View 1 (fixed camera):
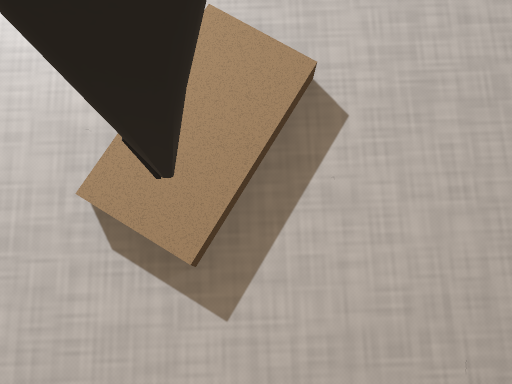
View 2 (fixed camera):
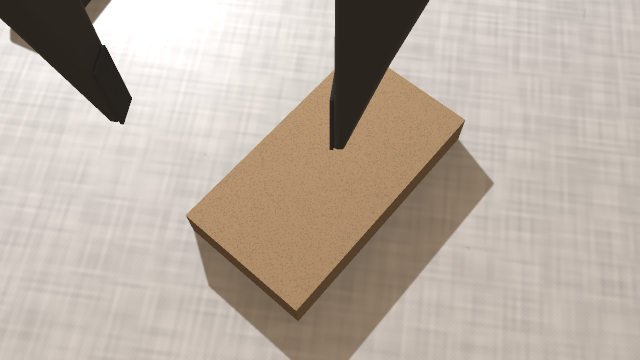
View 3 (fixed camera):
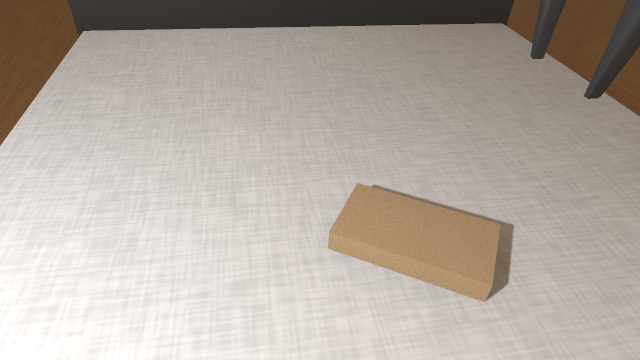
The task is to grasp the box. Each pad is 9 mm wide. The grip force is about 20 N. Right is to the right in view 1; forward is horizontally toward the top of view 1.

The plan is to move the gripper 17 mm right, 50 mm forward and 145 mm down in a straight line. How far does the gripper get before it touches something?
All the way
